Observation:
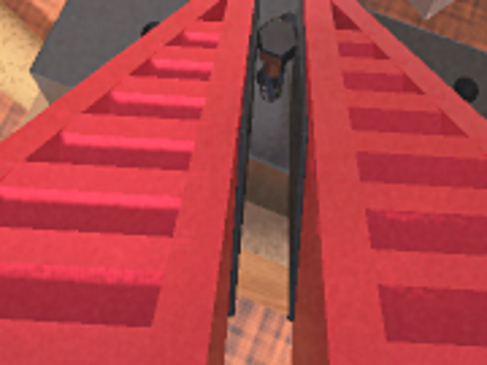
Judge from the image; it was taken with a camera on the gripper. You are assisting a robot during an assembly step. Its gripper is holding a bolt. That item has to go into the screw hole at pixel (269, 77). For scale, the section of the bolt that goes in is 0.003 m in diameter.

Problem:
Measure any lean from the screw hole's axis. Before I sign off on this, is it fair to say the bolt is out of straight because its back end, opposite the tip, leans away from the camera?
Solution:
Yes
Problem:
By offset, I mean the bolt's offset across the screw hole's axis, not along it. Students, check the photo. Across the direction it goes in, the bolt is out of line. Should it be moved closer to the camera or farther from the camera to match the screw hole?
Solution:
Farther
